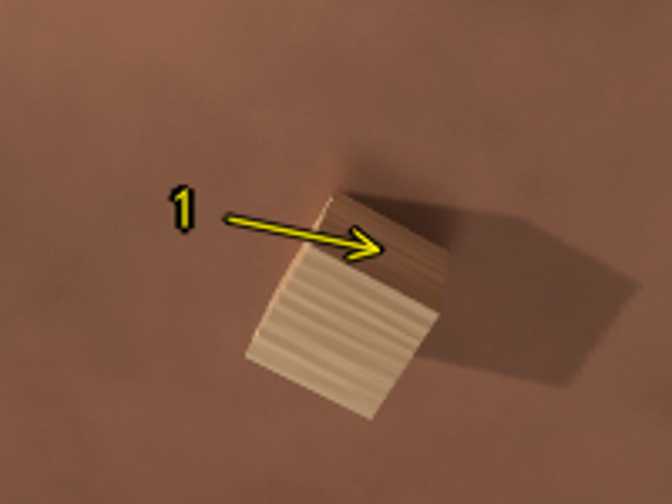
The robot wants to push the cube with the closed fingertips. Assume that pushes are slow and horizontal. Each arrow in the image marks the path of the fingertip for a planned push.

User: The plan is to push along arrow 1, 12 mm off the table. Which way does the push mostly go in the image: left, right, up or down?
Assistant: right

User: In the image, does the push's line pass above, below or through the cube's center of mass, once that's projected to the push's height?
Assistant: Above it

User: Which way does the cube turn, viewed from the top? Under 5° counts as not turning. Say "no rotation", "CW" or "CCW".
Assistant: CW
